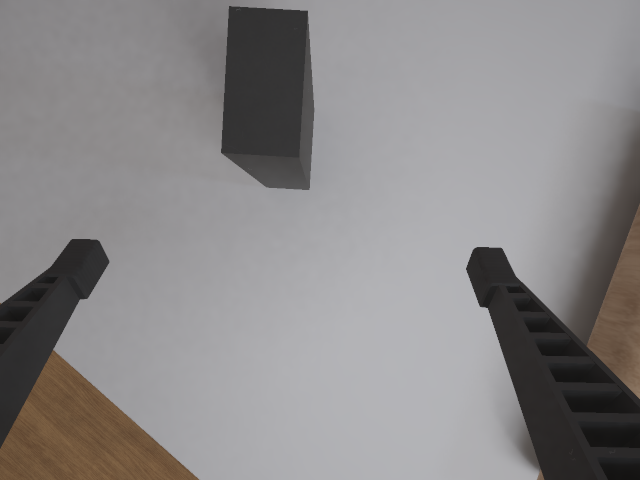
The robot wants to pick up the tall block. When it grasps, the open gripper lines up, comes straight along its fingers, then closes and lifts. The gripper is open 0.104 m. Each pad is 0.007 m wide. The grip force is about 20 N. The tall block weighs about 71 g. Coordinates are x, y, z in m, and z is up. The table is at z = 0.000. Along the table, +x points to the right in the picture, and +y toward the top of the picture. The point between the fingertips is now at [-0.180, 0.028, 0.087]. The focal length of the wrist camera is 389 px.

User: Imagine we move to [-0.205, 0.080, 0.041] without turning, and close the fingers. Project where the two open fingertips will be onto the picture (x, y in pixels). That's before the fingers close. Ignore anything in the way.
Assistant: [106, 114] and [365, 119]

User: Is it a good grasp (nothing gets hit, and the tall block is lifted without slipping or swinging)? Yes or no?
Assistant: Yes

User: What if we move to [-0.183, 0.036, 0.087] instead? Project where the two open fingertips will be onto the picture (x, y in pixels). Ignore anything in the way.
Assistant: [96, 223] and [459, 231]

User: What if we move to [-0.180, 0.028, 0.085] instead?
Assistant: [110, 249] and [466, 256]

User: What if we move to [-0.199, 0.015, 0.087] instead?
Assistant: [40, 295] and [401, 303]

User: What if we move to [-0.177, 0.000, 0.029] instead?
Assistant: [188, 306] and [426, 311]

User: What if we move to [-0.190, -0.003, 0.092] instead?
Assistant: [62, 363] and [439, 372]
